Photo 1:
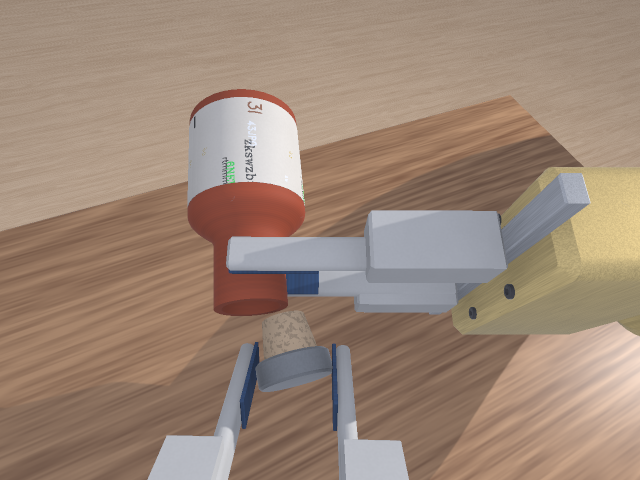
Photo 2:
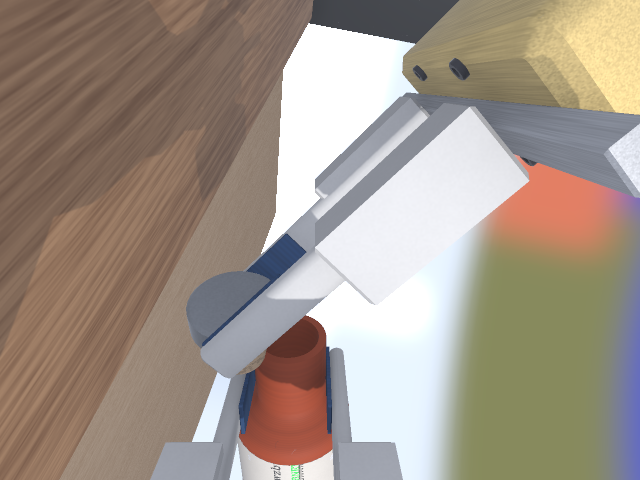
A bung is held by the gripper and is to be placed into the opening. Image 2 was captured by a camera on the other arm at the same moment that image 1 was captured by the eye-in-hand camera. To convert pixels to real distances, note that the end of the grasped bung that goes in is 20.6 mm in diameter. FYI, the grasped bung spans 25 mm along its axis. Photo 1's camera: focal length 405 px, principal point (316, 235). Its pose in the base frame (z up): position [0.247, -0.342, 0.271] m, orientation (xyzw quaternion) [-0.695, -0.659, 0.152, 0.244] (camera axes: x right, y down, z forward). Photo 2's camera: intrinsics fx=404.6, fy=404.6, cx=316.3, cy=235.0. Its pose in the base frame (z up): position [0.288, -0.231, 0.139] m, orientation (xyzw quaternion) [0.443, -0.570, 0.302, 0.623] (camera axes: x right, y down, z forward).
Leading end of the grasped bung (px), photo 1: (283, 318)
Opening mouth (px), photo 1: (251, 307)
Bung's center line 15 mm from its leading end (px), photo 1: (291, 355)
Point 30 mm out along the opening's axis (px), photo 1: (255, 395)
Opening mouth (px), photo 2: (289, 336)
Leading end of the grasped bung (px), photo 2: (240, 352)
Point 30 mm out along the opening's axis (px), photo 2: (286, 265)
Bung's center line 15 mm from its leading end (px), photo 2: (237, 322)
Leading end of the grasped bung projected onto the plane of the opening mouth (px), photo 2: (240, 356)
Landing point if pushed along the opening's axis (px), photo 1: (282, 314)

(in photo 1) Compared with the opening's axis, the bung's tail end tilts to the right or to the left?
Right

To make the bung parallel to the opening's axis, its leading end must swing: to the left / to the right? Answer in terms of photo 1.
Right

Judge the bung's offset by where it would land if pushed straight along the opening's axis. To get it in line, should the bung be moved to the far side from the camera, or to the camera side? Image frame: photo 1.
To the camera side, 14.8 mm.

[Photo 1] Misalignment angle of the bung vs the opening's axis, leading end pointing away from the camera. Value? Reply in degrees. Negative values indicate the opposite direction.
3.9

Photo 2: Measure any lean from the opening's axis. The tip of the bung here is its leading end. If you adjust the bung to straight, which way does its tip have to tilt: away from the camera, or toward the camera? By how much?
Toward the camera, 9.2 degrees

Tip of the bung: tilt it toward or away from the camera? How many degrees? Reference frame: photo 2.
Toward, 9.2°

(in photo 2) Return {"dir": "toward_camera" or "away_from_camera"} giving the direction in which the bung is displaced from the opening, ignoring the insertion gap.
{"dir": "toward_camera"}

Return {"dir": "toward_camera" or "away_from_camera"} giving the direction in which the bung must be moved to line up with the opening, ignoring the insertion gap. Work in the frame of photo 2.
{"dir": "away_from_camera"}
